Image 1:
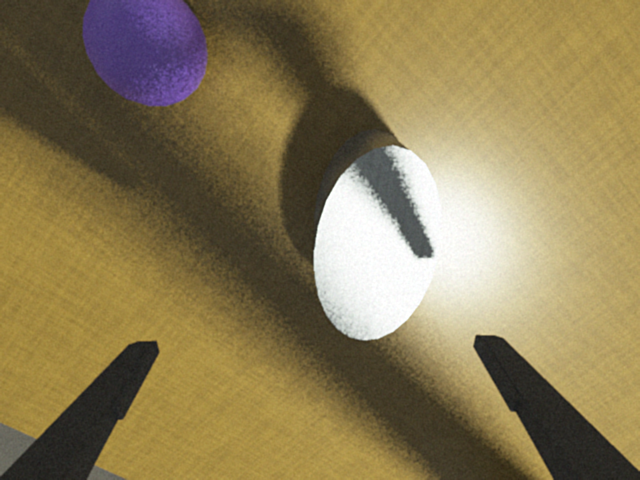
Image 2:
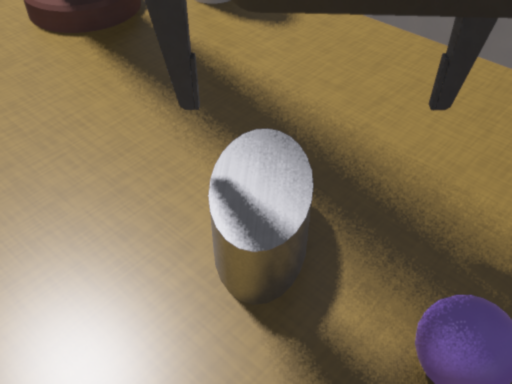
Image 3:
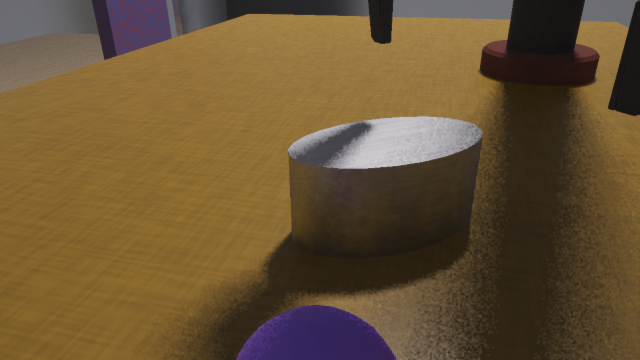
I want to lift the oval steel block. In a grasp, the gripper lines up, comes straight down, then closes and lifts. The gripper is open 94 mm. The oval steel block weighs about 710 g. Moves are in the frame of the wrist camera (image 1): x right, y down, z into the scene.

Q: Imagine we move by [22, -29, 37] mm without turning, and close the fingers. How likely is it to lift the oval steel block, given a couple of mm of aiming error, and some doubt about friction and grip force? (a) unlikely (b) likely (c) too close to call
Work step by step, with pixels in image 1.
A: Open fingertips: [255, 245] and [490, 241]
Their height above the table: 18 mm
Way in: clear.
The fingers overlap it by 17 mm from their tips.
Width at the pads: 43 mm
Once gripped, the pads press on it head-on.
Weight: about 710 g
Center of mass: [369, 234], 3 mm horizontally from the middle of where it's gripped
The pads can hold that.
Answer: b

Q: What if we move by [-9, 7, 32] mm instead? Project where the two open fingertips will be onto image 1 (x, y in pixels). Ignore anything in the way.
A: [172, 340] and [416, 335]
